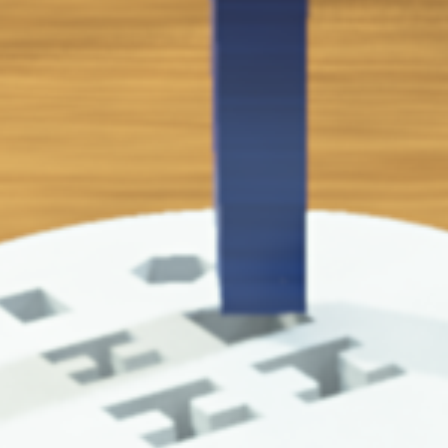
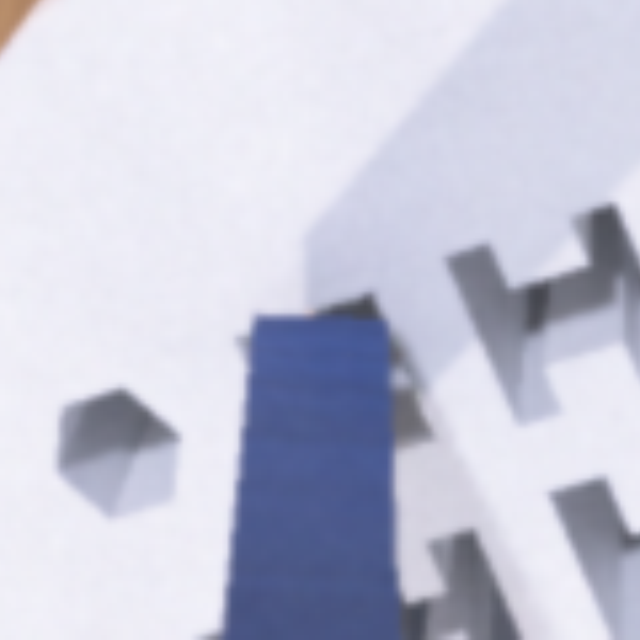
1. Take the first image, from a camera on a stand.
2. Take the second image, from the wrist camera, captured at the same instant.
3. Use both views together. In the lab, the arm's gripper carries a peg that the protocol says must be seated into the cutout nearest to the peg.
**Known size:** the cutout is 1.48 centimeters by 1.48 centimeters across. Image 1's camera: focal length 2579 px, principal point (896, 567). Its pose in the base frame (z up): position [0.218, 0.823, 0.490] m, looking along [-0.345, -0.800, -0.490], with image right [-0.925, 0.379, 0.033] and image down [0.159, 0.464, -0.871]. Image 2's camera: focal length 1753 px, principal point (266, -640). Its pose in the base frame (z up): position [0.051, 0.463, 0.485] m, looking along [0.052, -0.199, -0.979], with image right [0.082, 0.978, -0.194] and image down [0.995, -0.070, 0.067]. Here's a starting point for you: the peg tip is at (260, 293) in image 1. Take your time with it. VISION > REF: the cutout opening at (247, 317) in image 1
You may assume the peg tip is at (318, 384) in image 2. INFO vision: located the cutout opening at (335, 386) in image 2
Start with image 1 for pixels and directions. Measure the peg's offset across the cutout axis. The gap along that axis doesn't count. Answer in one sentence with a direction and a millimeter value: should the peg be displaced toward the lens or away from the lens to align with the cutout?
It should be displaced 1.3 mm toward the lens.

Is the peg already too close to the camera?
No

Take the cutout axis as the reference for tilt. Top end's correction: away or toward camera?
away

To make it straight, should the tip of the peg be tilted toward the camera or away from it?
The tip should be tilted 8° toward the camera.

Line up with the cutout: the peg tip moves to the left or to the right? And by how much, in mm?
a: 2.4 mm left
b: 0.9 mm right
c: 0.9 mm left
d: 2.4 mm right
a

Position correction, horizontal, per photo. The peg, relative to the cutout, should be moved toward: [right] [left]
Left

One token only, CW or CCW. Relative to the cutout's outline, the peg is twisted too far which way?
CW

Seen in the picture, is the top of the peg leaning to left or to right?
right

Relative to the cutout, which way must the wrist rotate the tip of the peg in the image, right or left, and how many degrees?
Right, 4 degrees

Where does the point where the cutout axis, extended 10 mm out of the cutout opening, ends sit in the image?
(242, 260)

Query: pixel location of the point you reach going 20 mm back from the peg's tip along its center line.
(259, 184)

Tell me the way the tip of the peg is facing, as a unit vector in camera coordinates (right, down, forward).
[-0.14, 0.80, 0.59]

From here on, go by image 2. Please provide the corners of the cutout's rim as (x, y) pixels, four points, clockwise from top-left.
(240, 340), (372, 298), (431, 434), (299, 473)

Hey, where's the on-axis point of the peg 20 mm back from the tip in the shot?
(314, 518)

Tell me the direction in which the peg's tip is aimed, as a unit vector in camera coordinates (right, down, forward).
[0.05, 0.00, 1.00]

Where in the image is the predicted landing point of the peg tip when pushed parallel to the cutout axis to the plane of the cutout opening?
(324, 362)

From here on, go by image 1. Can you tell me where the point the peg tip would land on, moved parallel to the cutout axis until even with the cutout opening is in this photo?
(262, 313)

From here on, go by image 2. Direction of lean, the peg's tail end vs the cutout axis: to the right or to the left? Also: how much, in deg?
7° right

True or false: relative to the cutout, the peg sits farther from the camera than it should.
False

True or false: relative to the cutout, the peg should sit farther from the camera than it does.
True
